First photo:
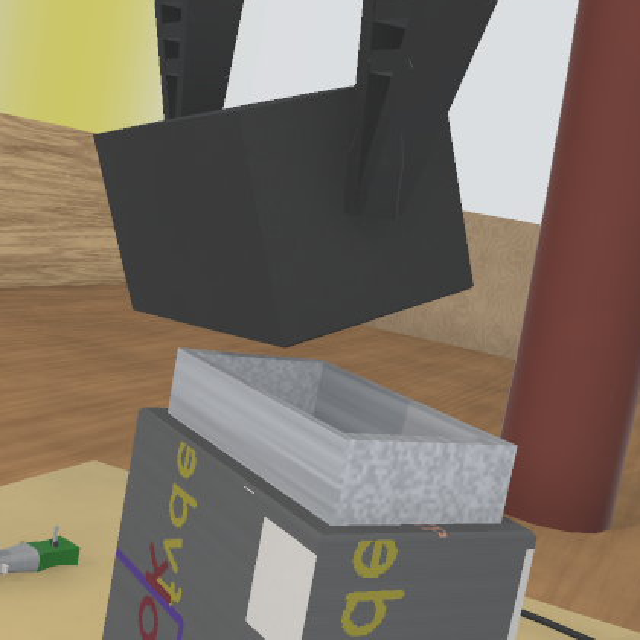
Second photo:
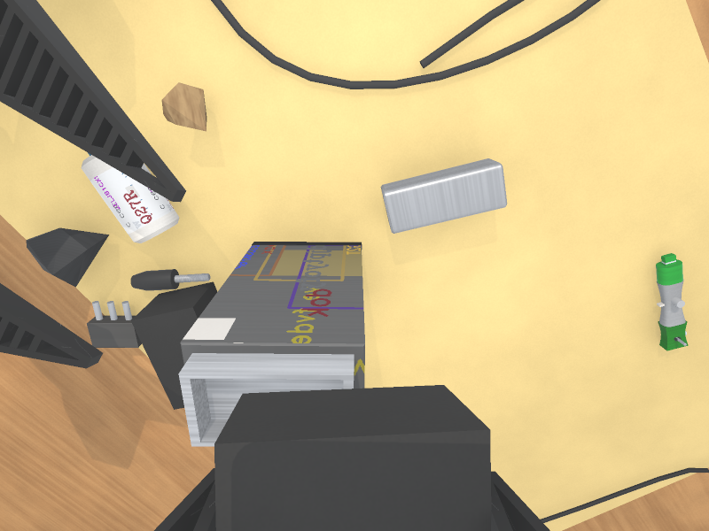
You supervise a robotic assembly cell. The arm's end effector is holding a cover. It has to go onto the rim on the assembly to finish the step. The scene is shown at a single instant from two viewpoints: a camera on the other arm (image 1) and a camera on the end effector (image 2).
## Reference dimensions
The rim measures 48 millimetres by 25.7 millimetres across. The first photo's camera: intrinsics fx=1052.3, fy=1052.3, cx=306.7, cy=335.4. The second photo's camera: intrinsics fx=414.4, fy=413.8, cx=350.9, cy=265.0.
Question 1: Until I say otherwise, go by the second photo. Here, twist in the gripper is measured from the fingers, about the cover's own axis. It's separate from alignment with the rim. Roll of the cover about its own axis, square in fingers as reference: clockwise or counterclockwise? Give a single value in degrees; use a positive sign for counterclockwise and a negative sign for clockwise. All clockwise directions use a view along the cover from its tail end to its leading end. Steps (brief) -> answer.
Across its leading end, its midline runs from (243, 452) to (444, 441)
Square in the fingers, that would run from (243, 450) to (444, 443)
So it's rolled about 1° counterclockwise
Final answer: 1
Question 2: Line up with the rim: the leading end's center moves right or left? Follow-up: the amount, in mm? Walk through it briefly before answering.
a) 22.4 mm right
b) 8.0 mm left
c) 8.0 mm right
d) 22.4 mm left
Leading end at (346, 447), rim at (269, 412)
Gap along the axis ≈ 9.2 mm
Pushed straight on, it lands at (347, 422)
Its miss has a component of 78.3 px right
Scale that way ≈ 3.5 px/mm
Offset = 78.3 / 3.5 = 22.4 mm
Final answer: d
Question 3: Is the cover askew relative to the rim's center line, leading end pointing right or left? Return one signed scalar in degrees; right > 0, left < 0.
-2
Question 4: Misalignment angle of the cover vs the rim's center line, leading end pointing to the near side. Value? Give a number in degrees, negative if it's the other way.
-21
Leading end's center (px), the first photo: (287, 300)
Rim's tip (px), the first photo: (331, 392)
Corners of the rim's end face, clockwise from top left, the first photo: (178, 347), (322, 359), (517, 445), (346, 439)
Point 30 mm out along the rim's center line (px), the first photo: (372, 175)
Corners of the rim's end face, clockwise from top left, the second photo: (178, 373), (353, 375), (353, 448), (191, 446)
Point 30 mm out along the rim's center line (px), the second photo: (242, 507)
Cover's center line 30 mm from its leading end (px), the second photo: (357, 516)
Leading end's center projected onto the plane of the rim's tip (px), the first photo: (277, 358)
